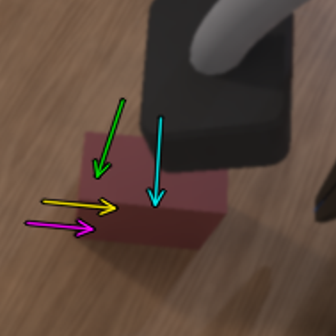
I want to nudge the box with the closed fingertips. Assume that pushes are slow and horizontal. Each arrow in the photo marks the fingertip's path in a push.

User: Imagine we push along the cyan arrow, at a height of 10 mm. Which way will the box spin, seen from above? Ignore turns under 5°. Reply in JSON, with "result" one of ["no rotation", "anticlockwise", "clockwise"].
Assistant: {"result": "clockwise"}
